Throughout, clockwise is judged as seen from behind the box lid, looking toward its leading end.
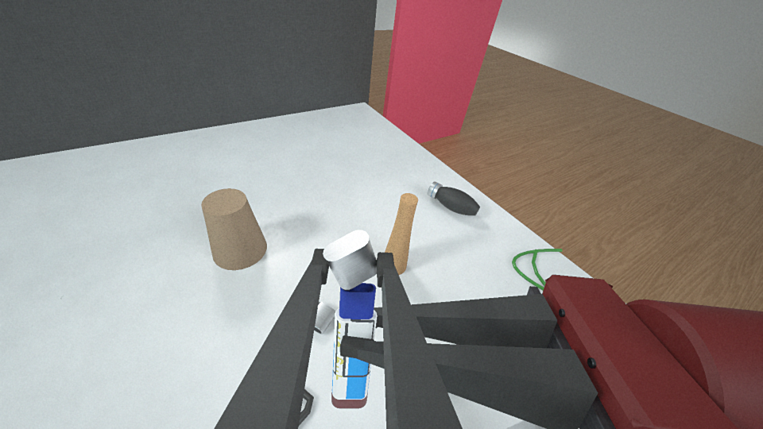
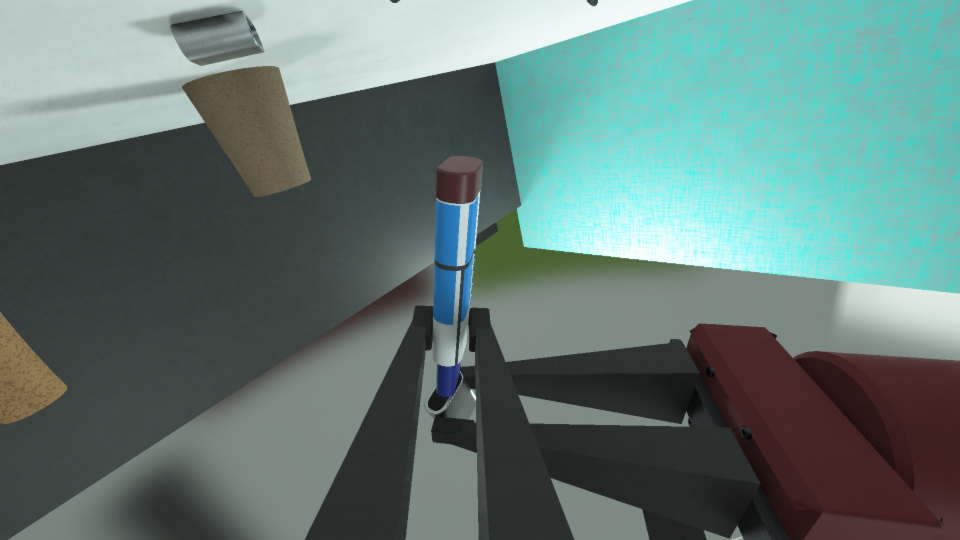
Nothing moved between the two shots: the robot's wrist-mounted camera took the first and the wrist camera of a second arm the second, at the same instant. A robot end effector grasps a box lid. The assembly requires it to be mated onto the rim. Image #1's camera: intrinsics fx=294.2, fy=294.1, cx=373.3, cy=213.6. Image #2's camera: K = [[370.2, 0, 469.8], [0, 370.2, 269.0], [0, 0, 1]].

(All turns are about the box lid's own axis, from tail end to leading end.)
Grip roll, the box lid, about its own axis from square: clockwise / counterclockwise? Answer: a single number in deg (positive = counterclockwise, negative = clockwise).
26.8

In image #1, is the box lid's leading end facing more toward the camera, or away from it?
away

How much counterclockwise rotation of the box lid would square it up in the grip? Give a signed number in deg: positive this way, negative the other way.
-26.8
